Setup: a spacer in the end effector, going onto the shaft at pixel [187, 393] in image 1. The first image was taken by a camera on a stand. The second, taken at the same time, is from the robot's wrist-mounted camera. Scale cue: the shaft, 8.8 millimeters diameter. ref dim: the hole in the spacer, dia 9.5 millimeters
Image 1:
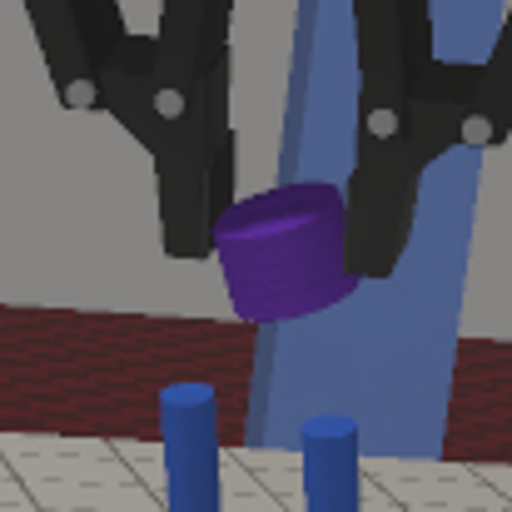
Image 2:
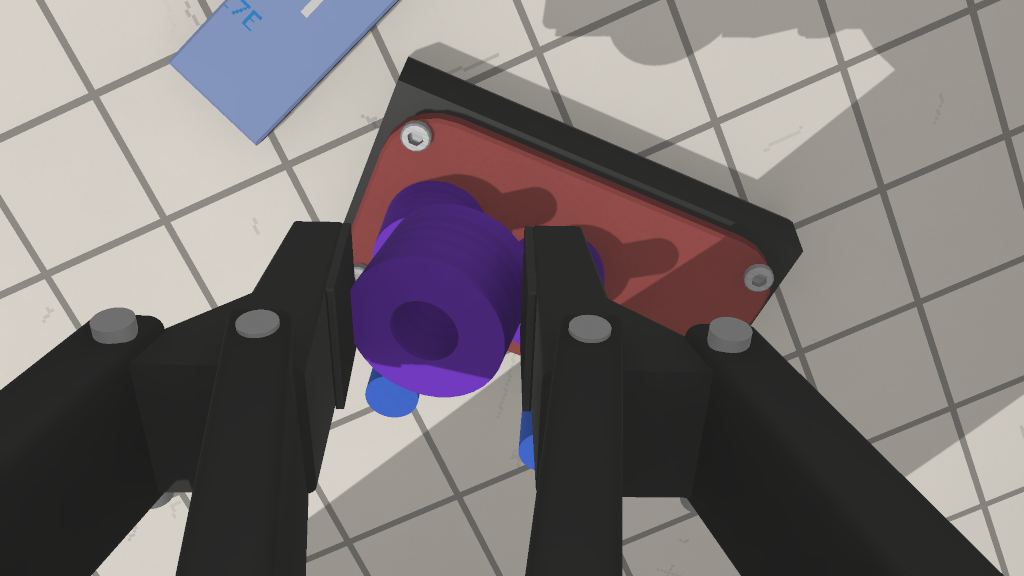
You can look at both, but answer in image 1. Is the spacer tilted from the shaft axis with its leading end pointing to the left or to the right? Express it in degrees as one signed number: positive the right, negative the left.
12
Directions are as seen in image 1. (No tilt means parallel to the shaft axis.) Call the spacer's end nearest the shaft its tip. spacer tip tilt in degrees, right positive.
12
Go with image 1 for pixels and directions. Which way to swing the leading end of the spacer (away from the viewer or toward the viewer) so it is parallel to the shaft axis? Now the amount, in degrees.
Away, 2°
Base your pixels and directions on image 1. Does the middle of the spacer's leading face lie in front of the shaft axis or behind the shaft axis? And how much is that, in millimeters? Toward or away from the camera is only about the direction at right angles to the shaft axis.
Behind, 25 mm
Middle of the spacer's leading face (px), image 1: (298,294)
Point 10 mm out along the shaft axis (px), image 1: (183,336)
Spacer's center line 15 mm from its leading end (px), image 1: (275,211)
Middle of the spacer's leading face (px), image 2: (459,271)
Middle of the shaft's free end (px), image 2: (391,397)
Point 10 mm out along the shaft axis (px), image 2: (380,437)
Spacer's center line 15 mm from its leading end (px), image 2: (424,330)
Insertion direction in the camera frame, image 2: [0.06, -0.55, 0.84]
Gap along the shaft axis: 6 mm
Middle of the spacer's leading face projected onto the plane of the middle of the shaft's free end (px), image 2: (463,251)
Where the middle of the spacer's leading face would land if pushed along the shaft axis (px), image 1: (299,324)
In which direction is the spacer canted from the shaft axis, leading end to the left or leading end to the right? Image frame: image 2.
Right
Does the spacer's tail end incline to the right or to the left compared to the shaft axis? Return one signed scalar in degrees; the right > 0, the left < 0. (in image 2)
-11
